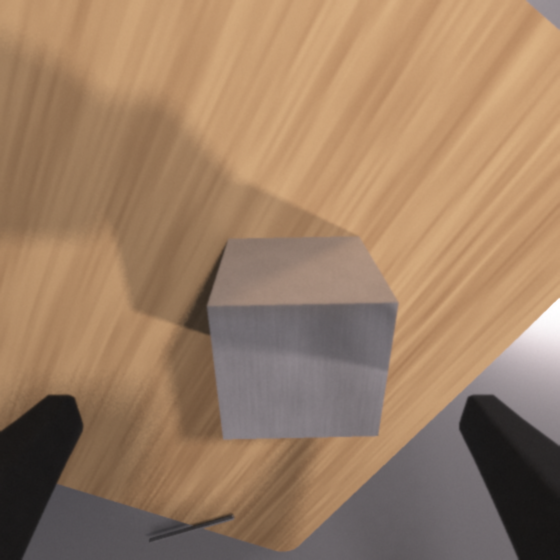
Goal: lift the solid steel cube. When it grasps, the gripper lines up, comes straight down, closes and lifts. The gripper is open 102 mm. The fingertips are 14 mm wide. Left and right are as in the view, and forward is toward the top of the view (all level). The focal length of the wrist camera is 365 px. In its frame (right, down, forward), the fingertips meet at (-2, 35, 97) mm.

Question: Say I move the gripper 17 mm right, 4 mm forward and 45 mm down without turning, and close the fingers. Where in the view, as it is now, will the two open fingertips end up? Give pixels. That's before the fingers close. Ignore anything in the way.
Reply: (180, 307) and (454, 308)

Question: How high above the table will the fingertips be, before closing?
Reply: 22 mm

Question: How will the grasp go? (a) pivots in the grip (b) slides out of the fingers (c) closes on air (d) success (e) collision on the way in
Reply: d

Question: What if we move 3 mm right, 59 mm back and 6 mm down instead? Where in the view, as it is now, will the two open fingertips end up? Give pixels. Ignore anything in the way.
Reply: (138, 519) and (426, 517)

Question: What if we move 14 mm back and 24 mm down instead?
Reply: (123, 385) and (421, 385)

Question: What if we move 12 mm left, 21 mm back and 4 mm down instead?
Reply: (62, 451) and (400, 450)
